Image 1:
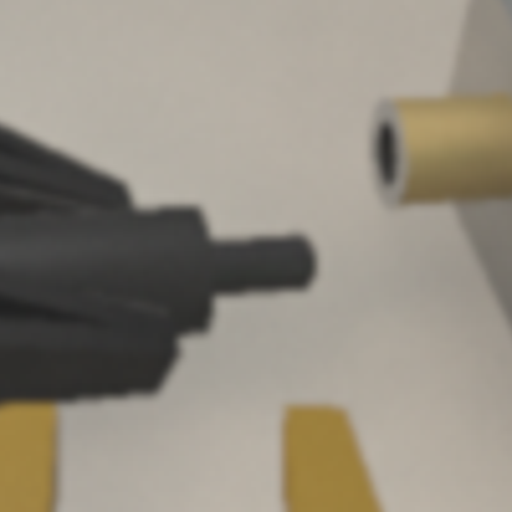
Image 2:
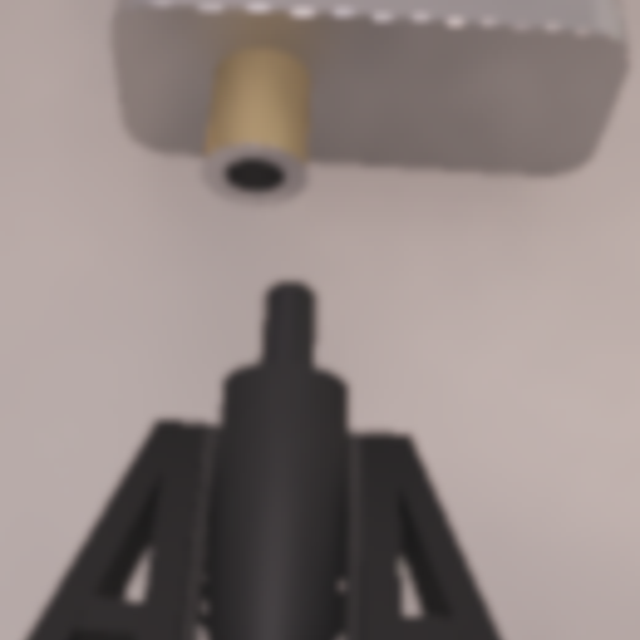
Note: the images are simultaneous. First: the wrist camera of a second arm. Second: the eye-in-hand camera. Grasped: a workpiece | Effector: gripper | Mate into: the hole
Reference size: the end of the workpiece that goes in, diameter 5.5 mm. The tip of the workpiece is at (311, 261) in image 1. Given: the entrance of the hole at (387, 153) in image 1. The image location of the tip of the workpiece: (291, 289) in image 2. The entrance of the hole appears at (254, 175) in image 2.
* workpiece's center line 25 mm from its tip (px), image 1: (52, 280)
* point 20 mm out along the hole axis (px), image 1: (181, 165)
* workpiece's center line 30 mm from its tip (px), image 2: (274, 578)
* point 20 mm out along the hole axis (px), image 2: (239, 360)
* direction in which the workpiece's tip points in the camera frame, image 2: [0.05, -0.83, 0.55]
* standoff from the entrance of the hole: 7 mm
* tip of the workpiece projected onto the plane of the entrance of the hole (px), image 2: (295, 227)
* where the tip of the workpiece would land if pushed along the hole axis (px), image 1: (384, 256)
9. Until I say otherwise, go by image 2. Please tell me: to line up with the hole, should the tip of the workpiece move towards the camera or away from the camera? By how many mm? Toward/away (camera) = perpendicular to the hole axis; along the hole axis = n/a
towards, 9 mm
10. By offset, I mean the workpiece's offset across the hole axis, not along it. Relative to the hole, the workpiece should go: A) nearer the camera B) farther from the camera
A
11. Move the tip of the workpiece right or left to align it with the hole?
left
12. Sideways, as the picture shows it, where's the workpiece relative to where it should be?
Too far right
